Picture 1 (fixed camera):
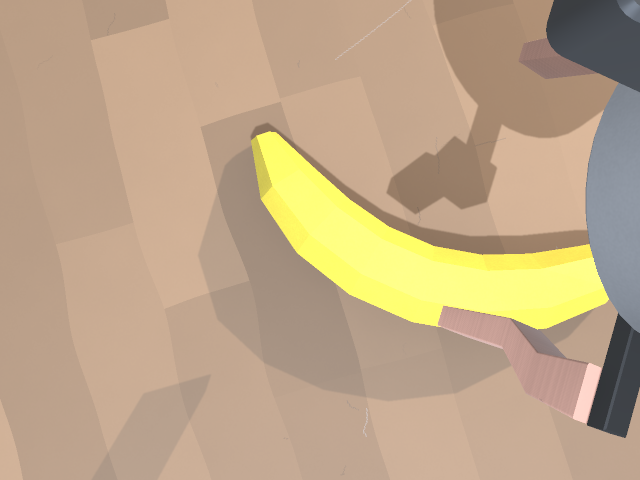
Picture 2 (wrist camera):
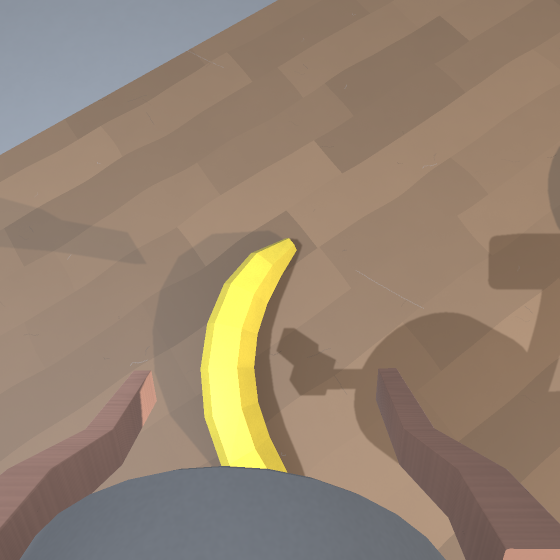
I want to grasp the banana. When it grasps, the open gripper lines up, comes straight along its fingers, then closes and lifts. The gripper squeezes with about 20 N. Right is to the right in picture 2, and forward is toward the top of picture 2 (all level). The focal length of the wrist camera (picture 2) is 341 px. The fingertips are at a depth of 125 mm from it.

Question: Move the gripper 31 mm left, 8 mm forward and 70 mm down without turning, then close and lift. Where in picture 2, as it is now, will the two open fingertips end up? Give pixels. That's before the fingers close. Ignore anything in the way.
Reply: [149, 366] and [291, 364]

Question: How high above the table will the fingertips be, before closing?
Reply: 16 mm

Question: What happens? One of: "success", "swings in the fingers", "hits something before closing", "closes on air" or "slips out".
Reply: success

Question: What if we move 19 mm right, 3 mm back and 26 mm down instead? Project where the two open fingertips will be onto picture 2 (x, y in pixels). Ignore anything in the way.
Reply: [219, 389] and [407, 388]
